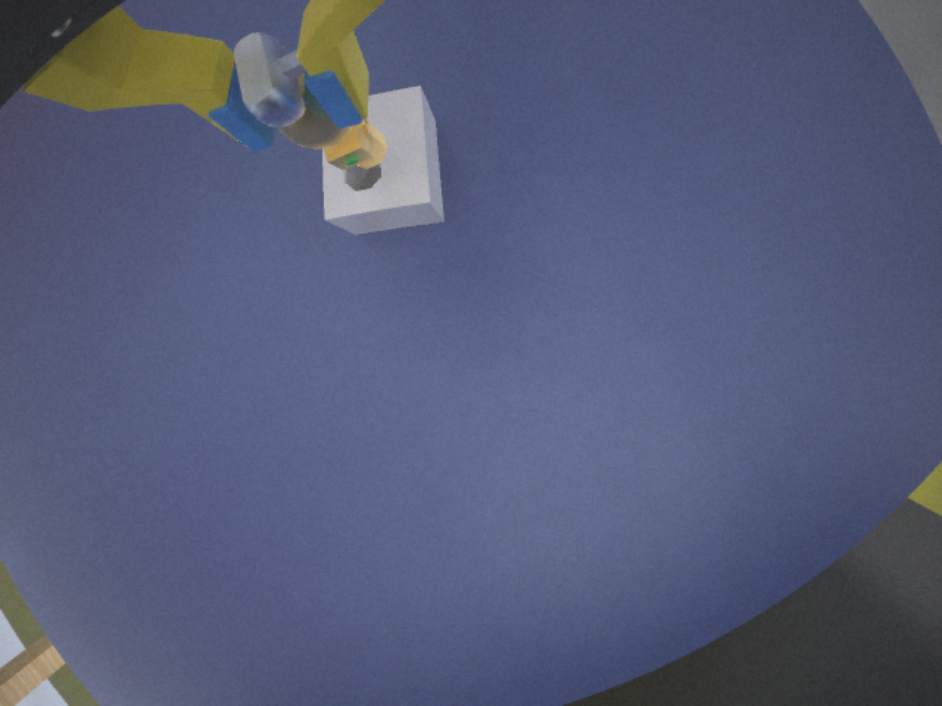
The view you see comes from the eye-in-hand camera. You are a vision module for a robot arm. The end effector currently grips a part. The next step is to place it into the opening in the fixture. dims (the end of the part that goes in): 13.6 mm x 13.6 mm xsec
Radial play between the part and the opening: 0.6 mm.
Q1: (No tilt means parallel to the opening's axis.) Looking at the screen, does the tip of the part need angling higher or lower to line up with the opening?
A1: Lower
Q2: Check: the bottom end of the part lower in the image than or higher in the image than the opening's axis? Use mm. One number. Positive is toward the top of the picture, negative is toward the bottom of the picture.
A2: 3.9
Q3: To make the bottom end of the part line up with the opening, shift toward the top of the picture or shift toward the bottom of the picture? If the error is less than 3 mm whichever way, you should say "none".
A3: Down
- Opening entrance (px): (362,171)
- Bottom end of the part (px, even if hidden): (368,150)
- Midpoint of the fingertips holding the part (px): (306,109)
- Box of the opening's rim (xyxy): [344, 153, 380, 190]
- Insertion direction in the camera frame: [0.07, -0.12, 0.99]
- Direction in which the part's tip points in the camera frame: [0.07, -0.23, 0.97]
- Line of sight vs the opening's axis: 27.0 degrees
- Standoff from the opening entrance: 12.1 mm
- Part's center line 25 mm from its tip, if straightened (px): (344,122)
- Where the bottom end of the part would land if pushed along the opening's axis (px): (378,160)
